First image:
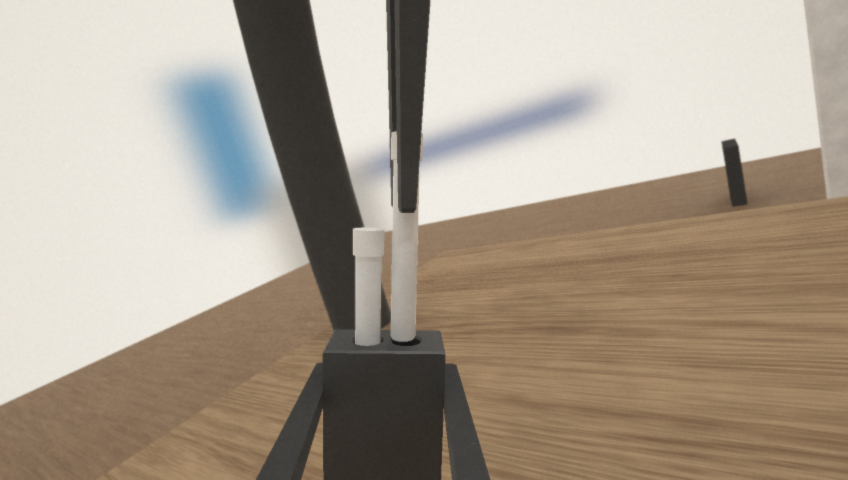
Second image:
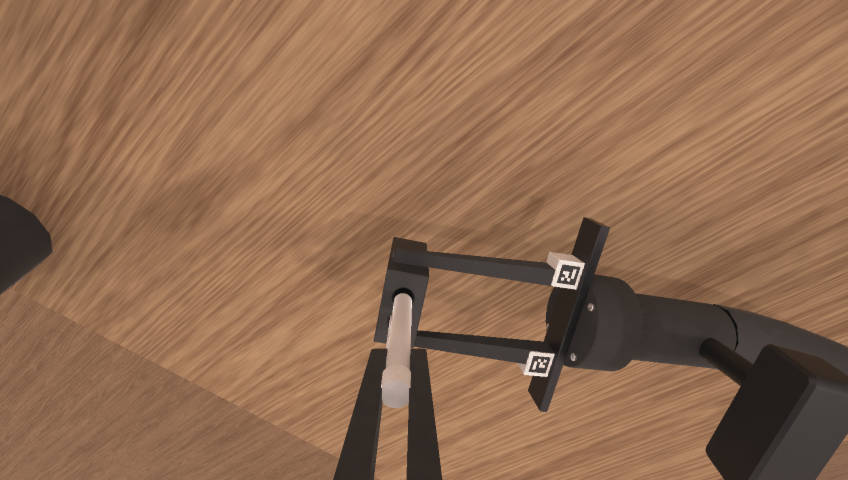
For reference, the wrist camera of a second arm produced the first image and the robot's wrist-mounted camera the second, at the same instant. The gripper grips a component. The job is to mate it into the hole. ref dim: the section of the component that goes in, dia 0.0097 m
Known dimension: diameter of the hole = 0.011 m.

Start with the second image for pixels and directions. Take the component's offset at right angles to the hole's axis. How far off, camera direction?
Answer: 1 mm too far from the camera.
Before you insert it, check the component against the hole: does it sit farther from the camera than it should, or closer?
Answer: Farther
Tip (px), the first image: (402, 337)
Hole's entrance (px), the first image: (406, 339)
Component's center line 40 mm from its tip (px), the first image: (405, 235)
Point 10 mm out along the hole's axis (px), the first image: (406, 315)
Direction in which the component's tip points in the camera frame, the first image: [-0.03, 0.99, 0.13]
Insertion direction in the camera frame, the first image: [-0.03, 0.99, 0.13]
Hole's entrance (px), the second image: (403, 297)
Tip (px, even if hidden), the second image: (402, 300)
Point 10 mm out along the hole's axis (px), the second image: (402, 306)
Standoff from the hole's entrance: 1 mm
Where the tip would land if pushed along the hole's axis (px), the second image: (403, 300)
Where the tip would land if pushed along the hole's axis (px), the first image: (402, 340)
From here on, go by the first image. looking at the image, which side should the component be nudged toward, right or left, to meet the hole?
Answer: right
